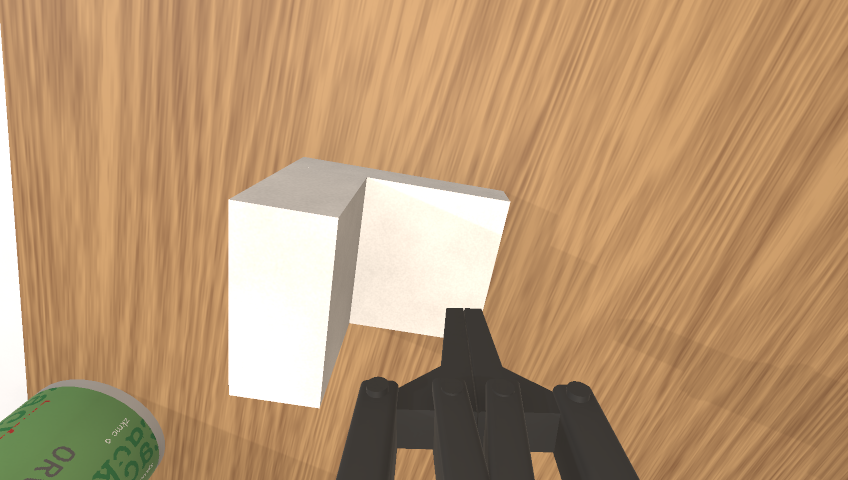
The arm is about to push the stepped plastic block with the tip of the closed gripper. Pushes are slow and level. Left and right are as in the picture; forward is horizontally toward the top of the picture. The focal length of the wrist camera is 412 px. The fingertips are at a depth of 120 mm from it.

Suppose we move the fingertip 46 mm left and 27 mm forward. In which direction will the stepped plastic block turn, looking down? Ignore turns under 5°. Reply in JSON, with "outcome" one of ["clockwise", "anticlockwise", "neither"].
{"outcome": "anticlockwise"}

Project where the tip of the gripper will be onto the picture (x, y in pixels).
[293, 236]

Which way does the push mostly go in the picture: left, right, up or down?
left

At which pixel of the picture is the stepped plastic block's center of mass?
[351, 263]

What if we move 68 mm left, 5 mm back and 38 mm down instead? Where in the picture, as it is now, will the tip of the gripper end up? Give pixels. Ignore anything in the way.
[279, 279]

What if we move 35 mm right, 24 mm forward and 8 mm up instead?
[608, 259]

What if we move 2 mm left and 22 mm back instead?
[453, 385]

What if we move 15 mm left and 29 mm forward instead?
[411, 228]

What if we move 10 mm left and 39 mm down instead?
[429, 267]

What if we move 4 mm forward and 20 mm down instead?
[459, 281]

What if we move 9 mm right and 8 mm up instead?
[500, 340]

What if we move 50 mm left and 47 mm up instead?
[213, 458]
